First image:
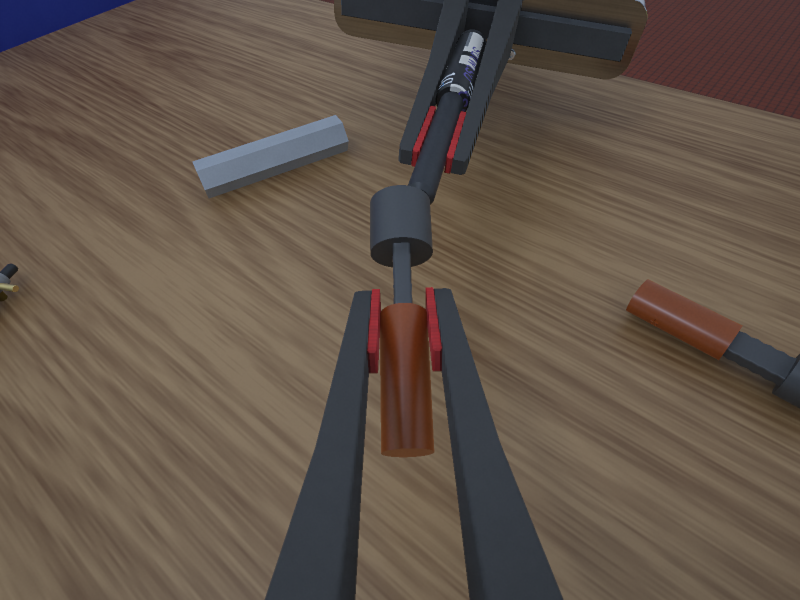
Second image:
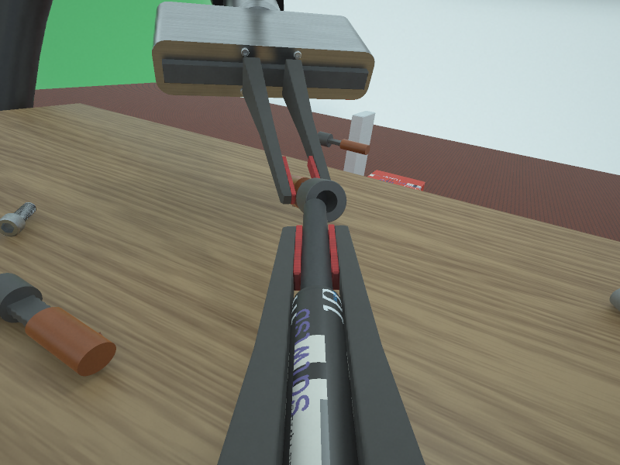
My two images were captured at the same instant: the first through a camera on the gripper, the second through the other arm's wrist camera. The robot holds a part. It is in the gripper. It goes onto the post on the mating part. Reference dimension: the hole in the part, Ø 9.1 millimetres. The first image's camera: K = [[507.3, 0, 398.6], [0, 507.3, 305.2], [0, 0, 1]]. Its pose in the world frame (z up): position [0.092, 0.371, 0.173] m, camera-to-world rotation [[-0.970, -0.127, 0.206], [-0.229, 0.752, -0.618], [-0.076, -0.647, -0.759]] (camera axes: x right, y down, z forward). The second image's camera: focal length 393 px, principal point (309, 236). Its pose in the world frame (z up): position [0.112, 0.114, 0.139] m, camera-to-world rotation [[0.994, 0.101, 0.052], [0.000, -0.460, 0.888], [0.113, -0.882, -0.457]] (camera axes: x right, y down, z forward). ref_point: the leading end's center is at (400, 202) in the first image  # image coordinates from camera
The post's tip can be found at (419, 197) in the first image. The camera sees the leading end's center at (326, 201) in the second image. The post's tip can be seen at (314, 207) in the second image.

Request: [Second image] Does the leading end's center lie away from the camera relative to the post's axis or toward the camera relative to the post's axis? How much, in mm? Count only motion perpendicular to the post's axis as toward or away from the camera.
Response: Toward, 0.2 mm
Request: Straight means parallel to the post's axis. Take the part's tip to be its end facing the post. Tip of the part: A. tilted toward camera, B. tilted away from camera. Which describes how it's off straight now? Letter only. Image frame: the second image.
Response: A
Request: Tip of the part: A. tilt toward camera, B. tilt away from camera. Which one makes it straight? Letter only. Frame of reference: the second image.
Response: B
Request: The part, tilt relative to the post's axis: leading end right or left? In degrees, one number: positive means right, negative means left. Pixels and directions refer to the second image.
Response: 16
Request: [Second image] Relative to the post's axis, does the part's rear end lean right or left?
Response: Left
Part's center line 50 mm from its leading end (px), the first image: (405, 371)
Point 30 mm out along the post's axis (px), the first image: (394, 267)
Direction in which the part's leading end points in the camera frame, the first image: [-0.03, -0.92, 0.40]
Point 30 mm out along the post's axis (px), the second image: (314, 179)
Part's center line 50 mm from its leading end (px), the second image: (298, 191)
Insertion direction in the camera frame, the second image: [0.00, 0.49, -0.87]
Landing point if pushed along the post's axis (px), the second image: (326, 206)
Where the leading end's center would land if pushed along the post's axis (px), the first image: (403, 193)
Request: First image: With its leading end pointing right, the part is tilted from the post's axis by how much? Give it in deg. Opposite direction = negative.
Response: -18
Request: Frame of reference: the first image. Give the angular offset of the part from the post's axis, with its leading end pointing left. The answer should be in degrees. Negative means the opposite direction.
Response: 18
